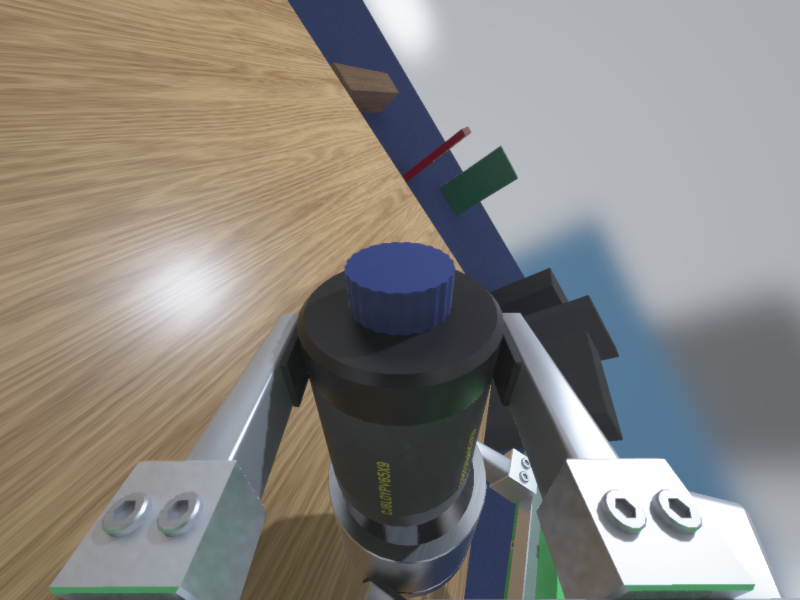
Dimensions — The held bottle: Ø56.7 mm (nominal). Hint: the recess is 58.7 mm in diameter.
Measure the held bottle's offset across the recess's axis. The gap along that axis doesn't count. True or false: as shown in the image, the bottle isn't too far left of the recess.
False
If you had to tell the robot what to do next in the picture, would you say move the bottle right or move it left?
I'd say move it right.
